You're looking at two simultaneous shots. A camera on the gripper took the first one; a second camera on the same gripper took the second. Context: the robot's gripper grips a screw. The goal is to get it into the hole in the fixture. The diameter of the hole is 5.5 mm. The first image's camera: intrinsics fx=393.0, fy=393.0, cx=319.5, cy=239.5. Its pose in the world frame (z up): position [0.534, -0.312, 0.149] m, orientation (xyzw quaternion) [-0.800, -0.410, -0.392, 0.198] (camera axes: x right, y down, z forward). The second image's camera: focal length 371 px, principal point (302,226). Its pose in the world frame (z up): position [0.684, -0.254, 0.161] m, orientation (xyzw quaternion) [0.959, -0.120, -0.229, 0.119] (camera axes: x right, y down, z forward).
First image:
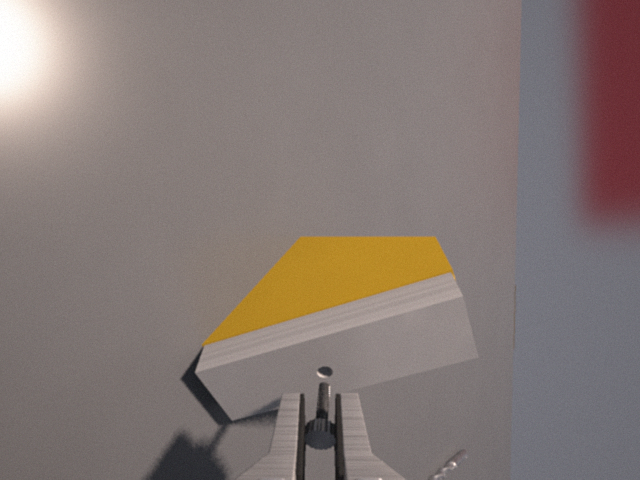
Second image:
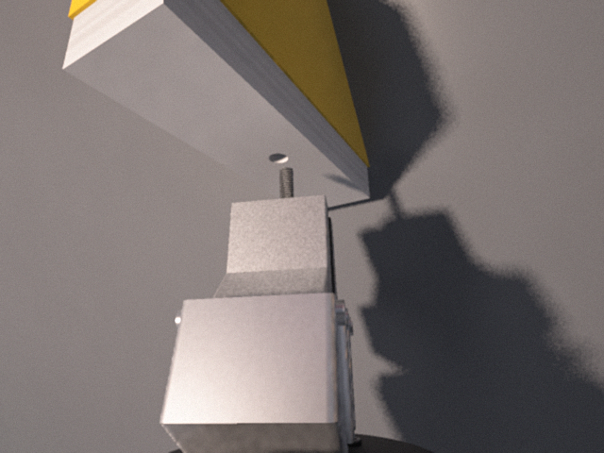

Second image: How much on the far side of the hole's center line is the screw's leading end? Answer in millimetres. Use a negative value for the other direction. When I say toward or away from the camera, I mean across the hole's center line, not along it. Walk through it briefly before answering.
The second image: leading end at (286,169), hole at (278,158)
The first image: leading end at (324,385), hole at (325,372)
Let g be the gap along the axis, d the offset away from the second image's camera, and s the offset to the right in the second image
s ≈ 2.2 mm
In the second image it looks 3.1 mm out along the axis: 0.88 g + 0.48 d - 0.01 s = 3.1
In the first image it looks -0.1 mm across the axis (right is positive): -0.98 d - 0.22 s = -0.1
Solving: g = 3.8 mm, d = -0.4 mm
=> -0.4
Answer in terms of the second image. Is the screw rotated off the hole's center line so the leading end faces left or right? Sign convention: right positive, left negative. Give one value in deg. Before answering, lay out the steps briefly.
Leading end at (286,169)
10 mm back along its center line: (287,204)
If it were straight, that would be at (286,203)
The difference has a component of 0.6 px right
At about 3.72 px/mm, that's 0.6 / 3.72 = 0.2 mm
Its tail end leans asin(0.2 / 10) = 1° that way, so its leading end points left
=> -1
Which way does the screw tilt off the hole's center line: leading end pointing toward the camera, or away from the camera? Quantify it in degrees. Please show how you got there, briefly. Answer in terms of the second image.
If it were straight, the screw would be seen about 63° from end-on
It's seen about 67° from end-on
Its tail end leans 67 - 63 = 4° away from the camera, so its leading end points toward the camera
=> Toward, 4 deg
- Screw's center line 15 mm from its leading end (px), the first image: (321,425)
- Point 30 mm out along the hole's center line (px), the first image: (326,458)
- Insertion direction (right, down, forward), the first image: [0.00, -0.50, 0.87]
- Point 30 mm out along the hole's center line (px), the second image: (278,263)
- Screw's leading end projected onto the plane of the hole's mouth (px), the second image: (286,157)
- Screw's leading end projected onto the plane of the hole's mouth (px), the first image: (324,376)
